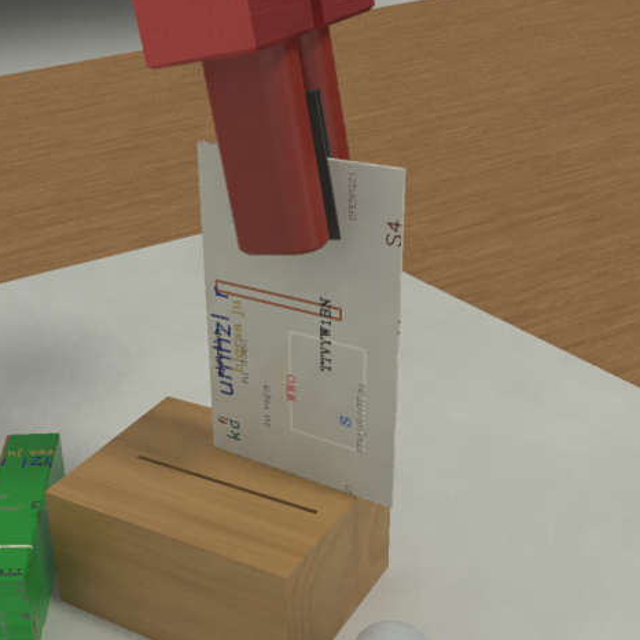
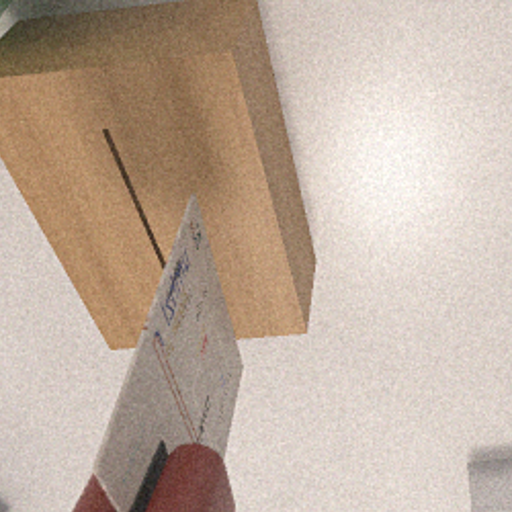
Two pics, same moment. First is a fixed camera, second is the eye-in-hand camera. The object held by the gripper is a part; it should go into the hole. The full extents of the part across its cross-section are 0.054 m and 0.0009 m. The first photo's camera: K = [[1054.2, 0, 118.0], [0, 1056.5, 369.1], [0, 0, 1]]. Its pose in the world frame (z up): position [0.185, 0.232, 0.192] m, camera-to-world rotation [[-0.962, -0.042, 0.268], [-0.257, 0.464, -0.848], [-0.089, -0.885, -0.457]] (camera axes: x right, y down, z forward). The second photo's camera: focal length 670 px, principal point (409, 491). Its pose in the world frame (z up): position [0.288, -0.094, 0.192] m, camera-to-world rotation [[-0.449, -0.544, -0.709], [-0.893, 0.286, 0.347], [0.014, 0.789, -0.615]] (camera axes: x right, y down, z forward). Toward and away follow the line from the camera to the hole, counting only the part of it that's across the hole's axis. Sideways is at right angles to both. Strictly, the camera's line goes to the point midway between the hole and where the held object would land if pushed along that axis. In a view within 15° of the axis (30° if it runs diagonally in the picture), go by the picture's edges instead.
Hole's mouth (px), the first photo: (222, 483)
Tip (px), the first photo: (298, 475)
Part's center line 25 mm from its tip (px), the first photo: (297, 391)
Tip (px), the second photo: (220, 289)
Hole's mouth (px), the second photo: (153, 241)
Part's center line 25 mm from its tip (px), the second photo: (204, 350)
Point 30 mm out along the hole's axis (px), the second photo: (123, 315)
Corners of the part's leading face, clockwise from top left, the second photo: (193, 198), (197, 198), (242, 362), (239, 362)
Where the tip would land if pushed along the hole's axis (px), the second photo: (220, 288)
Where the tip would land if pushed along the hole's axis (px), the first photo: (298, 475)
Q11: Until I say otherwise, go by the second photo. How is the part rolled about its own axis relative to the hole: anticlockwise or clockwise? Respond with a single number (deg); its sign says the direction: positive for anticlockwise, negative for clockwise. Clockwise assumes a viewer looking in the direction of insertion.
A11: -4
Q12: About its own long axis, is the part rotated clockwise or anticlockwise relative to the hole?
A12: Clockwise
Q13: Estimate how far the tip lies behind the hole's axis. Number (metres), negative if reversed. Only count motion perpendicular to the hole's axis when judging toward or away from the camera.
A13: 0.006
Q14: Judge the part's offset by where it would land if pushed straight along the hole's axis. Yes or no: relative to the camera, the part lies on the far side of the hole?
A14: Yes
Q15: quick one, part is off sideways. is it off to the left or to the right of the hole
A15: to the right
